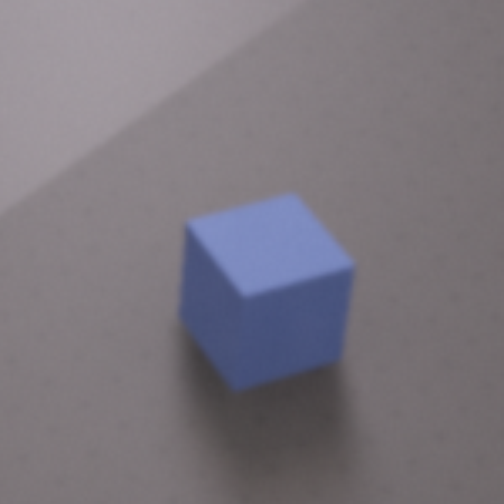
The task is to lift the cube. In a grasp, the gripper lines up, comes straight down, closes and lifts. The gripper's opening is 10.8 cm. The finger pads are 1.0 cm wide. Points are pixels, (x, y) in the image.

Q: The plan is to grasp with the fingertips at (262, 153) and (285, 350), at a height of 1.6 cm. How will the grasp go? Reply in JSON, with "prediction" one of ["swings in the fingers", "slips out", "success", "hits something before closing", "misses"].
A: {"prediction": "success"}
